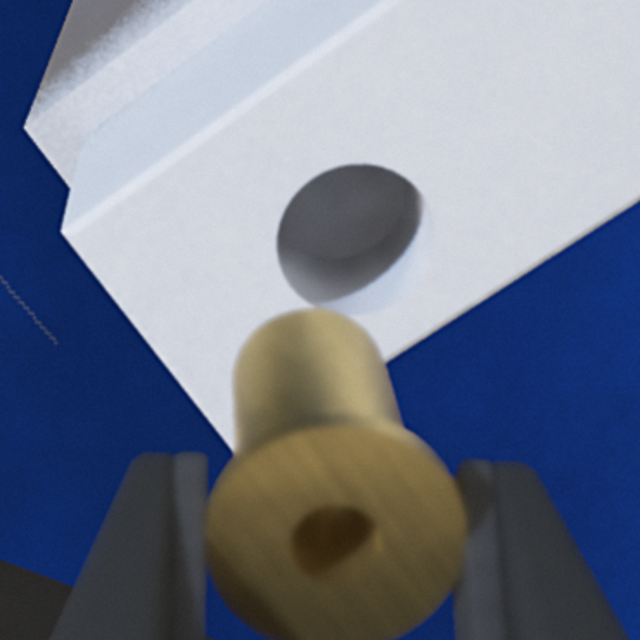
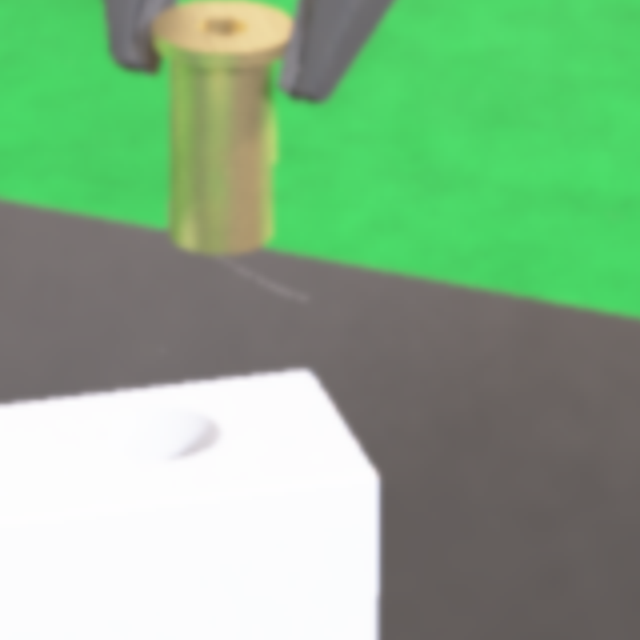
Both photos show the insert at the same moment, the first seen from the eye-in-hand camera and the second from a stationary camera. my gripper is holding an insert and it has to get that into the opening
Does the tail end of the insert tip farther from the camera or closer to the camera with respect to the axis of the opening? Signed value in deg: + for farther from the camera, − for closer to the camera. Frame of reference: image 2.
0
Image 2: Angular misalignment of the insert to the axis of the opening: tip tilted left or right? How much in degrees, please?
left, 1°
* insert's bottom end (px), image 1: x=308, y=380
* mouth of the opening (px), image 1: x=355, y=241
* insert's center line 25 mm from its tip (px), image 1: x=333, y=530
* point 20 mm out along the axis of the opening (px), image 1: x=382, y=313
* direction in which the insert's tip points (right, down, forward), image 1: [0.03, -0.45, 0.89]
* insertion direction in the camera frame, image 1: [0.01, -0.44, 0.90]
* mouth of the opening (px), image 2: x=161, y=433
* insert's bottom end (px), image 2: x=220, y=233
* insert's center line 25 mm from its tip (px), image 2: x=223, y=40
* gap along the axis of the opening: 27.2 mm
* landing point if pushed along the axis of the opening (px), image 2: x=221, y=431
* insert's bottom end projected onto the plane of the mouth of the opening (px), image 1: x=284, y=271
